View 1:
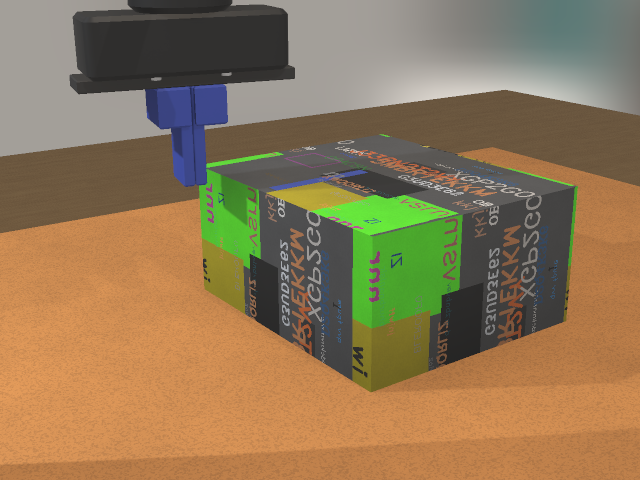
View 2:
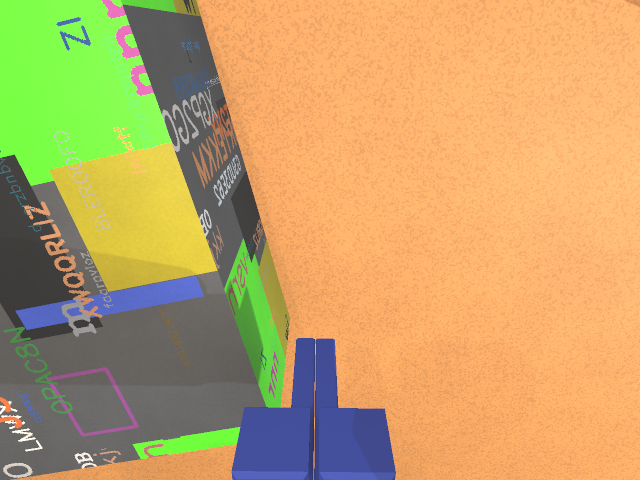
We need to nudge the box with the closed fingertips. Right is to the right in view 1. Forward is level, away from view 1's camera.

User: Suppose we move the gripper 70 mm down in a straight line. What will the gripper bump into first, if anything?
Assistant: The box
